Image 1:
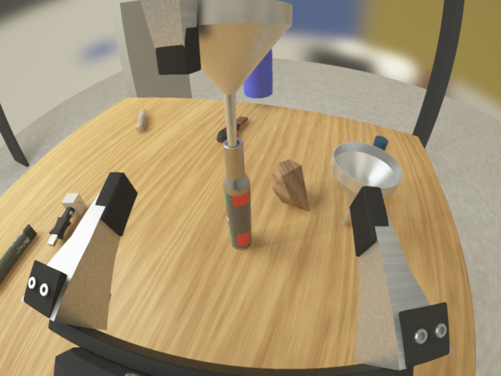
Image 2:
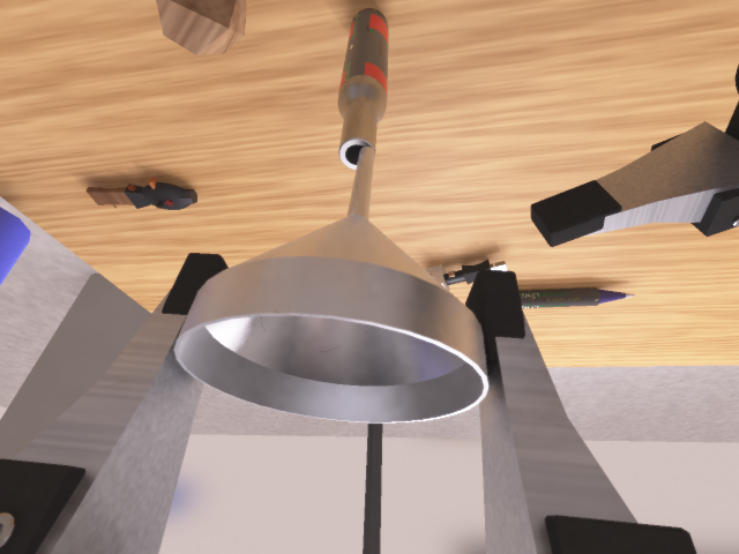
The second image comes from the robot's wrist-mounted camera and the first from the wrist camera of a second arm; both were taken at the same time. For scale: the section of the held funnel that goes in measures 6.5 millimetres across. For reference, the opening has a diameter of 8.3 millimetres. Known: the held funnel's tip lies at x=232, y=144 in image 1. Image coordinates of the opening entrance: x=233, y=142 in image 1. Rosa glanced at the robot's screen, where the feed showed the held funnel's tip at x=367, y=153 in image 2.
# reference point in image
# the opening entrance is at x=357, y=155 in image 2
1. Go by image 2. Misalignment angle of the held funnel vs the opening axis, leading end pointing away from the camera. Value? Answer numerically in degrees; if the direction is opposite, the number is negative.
-1
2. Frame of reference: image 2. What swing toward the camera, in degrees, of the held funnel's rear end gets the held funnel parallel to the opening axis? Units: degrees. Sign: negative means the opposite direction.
1
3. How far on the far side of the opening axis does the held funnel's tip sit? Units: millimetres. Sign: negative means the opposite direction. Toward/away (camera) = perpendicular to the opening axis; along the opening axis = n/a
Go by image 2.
-2
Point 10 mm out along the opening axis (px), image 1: x=232, y=128
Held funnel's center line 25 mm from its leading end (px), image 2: x=359, y=204
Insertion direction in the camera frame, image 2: [0.04, -0.81, 0.58]
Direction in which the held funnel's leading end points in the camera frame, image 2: [0.09, -0.82, 0.57]
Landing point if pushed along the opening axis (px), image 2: x=367, y=151
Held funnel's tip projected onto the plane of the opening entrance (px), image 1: x=232, y=145
